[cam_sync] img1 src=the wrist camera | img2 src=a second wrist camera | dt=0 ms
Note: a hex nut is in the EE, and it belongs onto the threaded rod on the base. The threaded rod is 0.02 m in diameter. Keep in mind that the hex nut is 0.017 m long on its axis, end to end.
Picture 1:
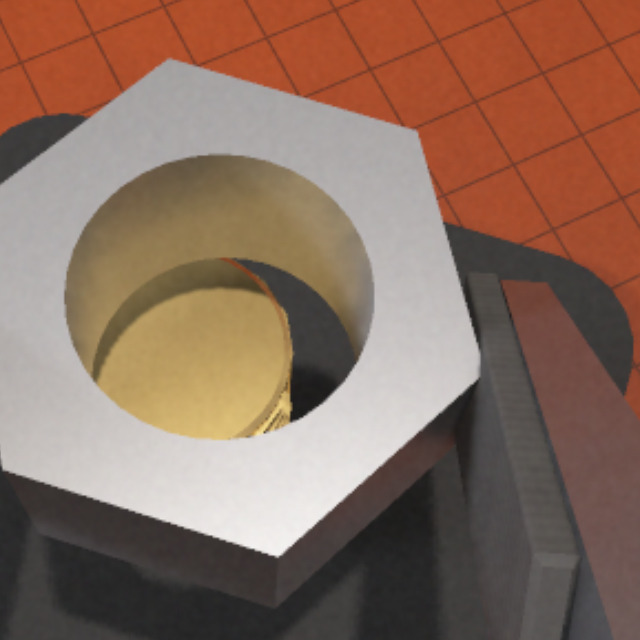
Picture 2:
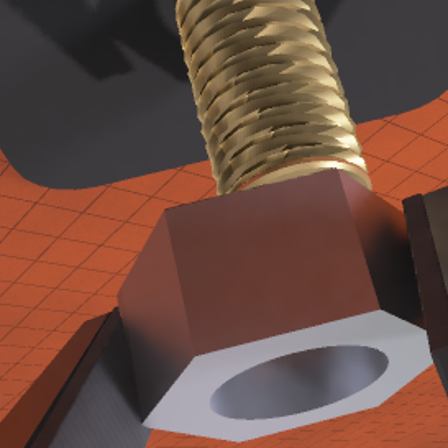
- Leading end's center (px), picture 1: [225, 378]
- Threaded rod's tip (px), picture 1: [177, 349]
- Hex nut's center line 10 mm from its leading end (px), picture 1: [222, 330]
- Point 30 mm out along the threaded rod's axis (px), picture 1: [153, 179]
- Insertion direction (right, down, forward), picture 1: [-0.04, 0.35, 0.94]
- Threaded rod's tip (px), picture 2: [300, 209]
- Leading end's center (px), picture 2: [266, 255]
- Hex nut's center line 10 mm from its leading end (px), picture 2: [286, 329]
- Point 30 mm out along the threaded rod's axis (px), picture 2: [362, 429]
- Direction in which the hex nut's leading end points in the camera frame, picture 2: [-0.25, -0.89, 0.38]
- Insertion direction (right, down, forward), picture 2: [-0.25, -0.89, 0.38]
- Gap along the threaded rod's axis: 7.2 mm
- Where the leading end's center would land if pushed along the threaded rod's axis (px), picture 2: [253, 205]
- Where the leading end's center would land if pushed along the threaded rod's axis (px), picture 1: [226, 408]
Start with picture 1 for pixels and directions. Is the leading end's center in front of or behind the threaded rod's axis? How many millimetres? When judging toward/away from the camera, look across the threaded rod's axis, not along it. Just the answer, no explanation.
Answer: In front, 5.7 mm
